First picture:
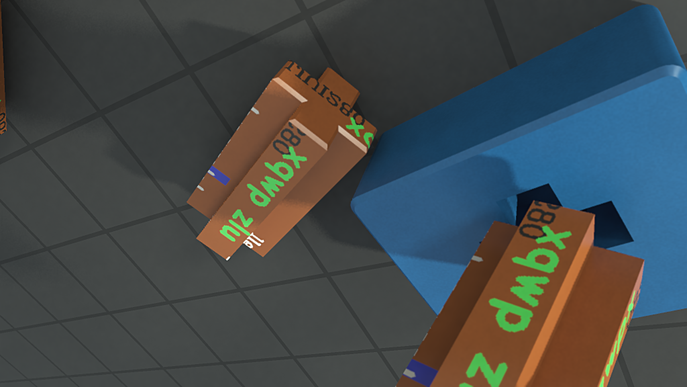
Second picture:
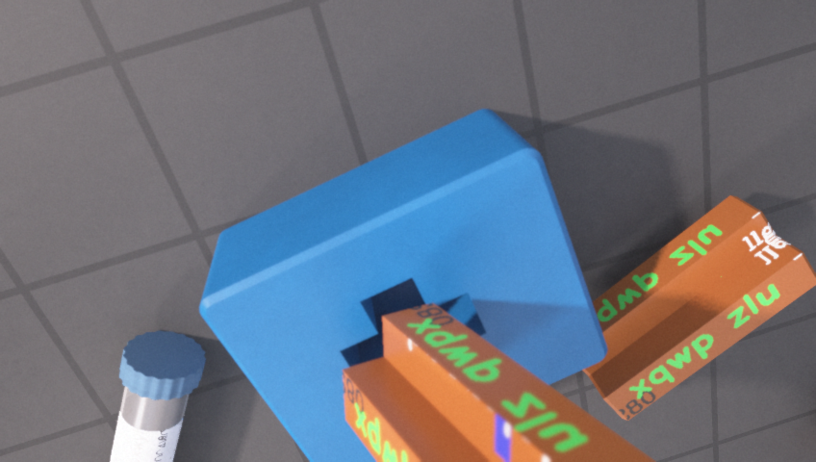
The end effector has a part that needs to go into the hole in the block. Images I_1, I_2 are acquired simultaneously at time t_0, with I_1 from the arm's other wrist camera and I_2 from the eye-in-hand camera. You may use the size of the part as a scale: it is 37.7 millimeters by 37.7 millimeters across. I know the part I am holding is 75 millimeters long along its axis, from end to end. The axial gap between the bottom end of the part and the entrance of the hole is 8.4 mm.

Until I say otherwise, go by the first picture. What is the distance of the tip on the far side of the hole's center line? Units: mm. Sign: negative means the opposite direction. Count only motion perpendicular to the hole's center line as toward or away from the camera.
-3
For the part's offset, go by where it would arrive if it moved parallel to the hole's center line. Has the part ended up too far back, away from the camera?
No
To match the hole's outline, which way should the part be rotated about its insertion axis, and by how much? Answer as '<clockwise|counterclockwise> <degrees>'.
counterclockwise 25
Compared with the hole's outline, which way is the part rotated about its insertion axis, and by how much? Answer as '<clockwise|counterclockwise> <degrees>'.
clockwise 25
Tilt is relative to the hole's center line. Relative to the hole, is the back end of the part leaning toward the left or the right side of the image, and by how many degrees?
Toward the left side, 20 degrees
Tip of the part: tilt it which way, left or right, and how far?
20° to the left
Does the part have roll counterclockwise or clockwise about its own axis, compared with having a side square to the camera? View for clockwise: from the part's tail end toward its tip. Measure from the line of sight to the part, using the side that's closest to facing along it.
counterclockwise
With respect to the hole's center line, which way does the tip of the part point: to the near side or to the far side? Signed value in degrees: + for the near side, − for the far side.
+7
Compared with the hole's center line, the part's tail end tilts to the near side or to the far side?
far side
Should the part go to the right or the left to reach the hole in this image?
The left
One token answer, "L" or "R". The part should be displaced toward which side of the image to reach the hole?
L
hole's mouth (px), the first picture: [552, 241]
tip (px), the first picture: [565, 253]
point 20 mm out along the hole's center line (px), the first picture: [552, 293]
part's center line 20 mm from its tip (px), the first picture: [537, 311]
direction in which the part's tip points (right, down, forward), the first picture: [0.55, -0.66, 0.51]
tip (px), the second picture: [407, 371]
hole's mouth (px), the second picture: [414, 341]
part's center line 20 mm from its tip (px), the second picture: [448, 410]
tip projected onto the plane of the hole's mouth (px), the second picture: [403, 352]
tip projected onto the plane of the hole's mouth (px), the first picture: [564, 233]
